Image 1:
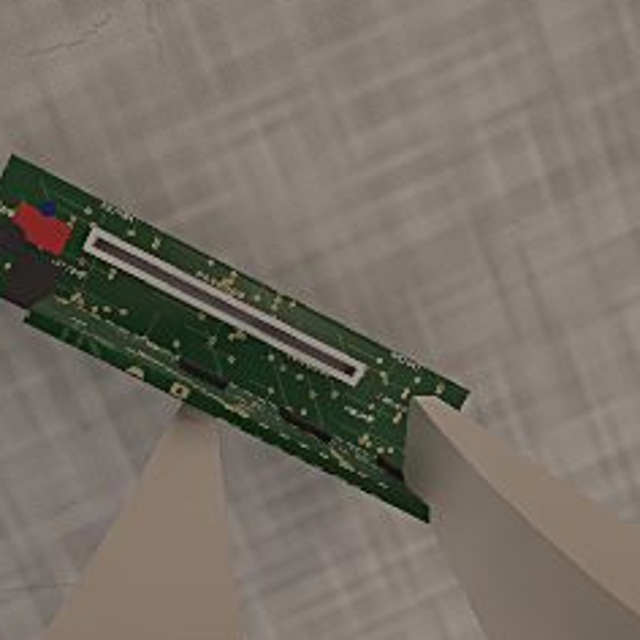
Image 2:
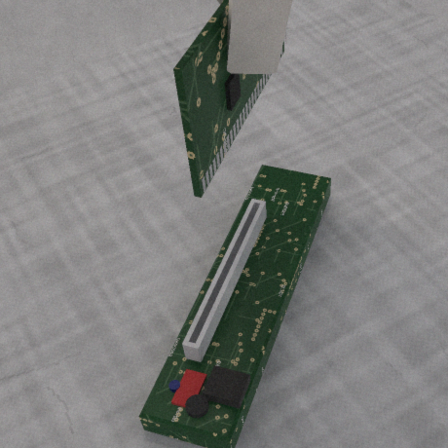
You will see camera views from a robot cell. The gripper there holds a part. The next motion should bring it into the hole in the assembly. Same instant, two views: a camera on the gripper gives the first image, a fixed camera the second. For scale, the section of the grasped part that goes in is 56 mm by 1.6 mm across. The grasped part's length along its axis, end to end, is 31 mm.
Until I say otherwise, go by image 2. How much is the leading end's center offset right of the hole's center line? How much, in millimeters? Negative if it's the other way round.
8.5
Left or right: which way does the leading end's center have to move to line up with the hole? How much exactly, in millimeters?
Left, 8.5 mm
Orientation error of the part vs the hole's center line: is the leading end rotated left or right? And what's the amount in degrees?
0°
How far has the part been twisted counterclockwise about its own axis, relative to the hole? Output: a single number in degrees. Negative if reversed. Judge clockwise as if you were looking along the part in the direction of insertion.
-1
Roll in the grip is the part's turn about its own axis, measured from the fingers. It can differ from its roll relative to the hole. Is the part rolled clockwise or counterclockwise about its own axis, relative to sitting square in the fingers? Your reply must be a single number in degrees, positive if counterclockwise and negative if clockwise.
-26
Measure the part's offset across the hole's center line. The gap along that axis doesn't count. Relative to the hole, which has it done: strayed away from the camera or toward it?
toward
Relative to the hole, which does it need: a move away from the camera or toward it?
away
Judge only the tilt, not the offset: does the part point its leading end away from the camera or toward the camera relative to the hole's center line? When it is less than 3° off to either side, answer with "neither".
neither
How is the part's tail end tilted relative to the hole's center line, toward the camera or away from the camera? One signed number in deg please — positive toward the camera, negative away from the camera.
0
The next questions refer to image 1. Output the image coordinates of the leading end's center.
x=242, y=395
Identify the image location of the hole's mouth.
x=228, y=309
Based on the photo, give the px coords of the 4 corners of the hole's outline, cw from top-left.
x=99, y=237, x=355, y=367, x=350, y=376, x=94, y=247
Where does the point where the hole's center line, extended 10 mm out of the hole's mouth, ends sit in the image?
x=234, y=312
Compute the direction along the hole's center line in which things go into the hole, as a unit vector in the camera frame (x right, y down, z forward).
[-0.11, -0.19, 0.98]
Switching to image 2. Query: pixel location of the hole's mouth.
x=227, y=266
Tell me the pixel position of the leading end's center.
x=244, y=116
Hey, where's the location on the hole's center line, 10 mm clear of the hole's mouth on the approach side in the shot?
x=224, y=244
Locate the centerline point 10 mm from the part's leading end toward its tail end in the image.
x=241, y=80
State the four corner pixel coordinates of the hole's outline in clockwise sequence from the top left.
x=254, y=203, x=260, y=204, x=195, y=342, x=189, y=340
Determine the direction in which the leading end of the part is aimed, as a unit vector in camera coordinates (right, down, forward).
[0.01, 0.65, 0.76]
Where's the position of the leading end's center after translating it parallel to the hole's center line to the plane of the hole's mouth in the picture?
x=256, y=273
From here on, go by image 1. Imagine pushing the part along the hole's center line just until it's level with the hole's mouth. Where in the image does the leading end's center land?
x=205, y=352
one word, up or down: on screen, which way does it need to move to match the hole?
up
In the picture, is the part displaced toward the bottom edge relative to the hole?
Yes
